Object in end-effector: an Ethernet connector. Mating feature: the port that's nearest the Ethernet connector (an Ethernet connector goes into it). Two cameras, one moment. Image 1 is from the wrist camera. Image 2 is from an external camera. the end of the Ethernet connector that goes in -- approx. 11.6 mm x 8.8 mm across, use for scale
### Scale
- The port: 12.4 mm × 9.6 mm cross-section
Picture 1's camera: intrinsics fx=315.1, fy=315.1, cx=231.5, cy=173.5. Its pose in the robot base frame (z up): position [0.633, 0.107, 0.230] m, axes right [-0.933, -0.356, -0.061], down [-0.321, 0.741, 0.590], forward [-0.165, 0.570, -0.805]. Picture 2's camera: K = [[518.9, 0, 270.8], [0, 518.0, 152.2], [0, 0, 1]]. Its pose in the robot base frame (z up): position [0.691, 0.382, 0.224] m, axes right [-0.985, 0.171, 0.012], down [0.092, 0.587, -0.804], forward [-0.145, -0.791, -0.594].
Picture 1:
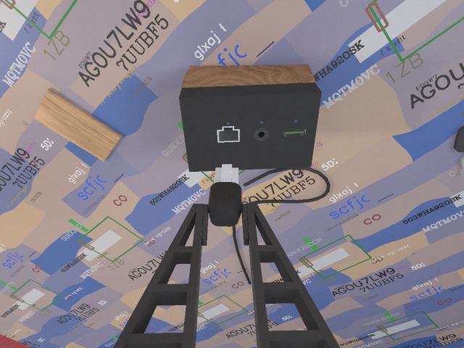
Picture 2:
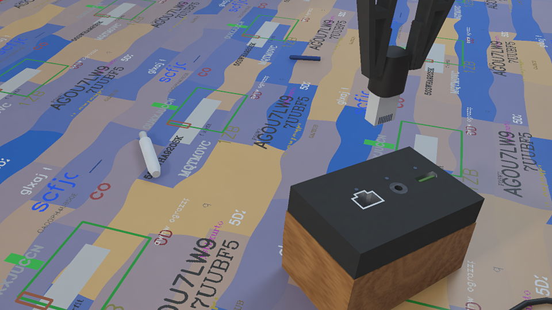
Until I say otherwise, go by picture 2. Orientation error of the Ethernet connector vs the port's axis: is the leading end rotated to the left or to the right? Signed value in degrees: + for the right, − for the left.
1
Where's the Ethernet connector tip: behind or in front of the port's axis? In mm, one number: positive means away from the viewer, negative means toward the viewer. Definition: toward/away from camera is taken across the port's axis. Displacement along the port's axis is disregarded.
1.2
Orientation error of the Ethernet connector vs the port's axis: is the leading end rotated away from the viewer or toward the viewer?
away
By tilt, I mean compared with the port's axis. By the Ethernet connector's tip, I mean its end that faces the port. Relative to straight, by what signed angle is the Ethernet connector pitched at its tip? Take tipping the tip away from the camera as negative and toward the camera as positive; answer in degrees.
-3°
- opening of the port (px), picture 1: (228, 135)
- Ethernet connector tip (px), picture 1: (227, 172)
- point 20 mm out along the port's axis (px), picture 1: (229, 152)
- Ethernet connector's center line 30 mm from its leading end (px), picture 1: (224, 213)
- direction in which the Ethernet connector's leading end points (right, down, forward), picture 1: [0.02, -0.60, 0.80]
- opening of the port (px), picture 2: (367, 199)
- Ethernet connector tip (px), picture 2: (379, 119)
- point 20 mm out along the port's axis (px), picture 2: (375, 166)
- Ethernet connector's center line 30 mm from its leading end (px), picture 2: (392, 57)
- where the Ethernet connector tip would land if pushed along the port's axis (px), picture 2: (361, 196)
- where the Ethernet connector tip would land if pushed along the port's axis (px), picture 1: (226, 131)
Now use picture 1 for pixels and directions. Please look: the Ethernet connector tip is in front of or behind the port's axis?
in front
